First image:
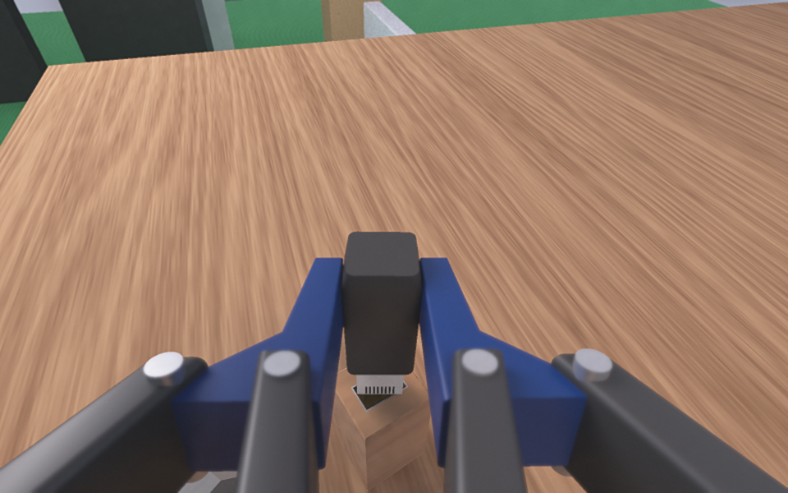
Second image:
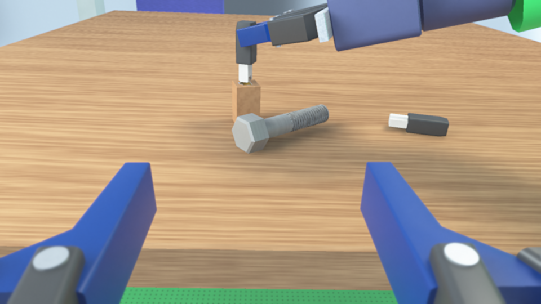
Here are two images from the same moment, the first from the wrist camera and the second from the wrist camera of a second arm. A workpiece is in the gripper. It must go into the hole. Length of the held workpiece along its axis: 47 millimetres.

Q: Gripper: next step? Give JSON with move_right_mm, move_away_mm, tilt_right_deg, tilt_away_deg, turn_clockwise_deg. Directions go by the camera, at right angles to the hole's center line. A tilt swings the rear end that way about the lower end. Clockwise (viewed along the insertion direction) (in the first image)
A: {"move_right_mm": 0.0, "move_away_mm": 0.0, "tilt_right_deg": 0, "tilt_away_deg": 0, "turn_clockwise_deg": -32}
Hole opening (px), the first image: (379, 387)
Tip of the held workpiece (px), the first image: (379, 382)
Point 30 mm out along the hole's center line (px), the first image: (379, 317)
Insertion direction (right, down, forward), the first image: [-0.02, 0.73, 0.68]
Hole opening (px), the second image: (246, 83)
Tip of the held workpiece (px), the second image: (246, 80)
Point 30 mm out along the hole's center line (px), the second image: (246, 47)
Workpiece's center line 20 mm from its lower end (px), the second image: (246, 56)
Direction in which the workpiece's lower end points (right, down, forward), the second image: [-0.03, 0.90, 0.43]
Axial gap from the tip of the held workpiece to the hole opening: 2.3 mm
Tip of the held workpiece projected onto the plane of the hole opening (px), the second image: (246, 83)
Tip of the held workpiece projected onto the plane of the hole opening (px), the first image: (379, 387)
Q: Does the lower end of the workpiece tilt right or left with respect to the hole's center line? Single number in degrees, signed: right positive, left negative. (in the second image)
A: 0
